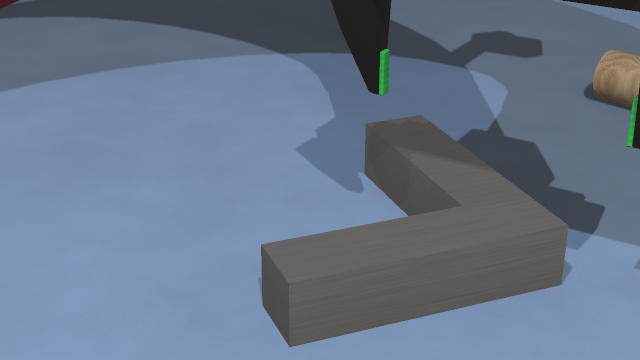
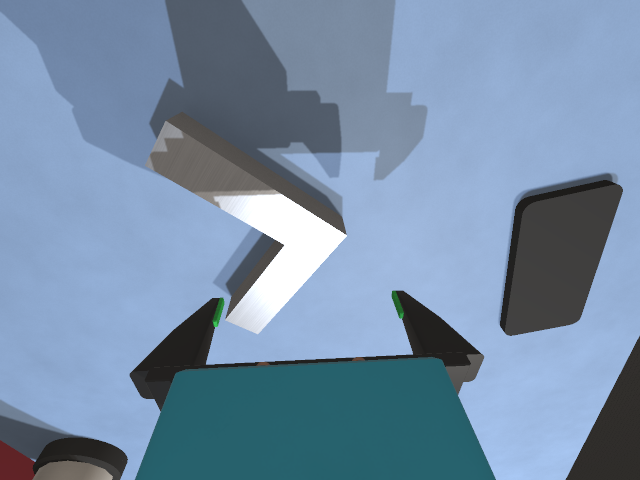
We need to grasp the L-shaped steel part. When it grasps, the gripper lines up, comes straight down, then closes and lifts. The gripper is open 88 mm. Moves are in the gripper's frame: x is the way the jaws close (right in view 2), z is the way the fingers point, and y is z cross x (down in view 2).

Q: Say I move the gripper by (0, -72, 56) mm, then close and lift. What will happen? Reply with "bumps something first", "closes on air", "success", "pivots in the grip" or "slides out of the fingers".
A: bumps something first
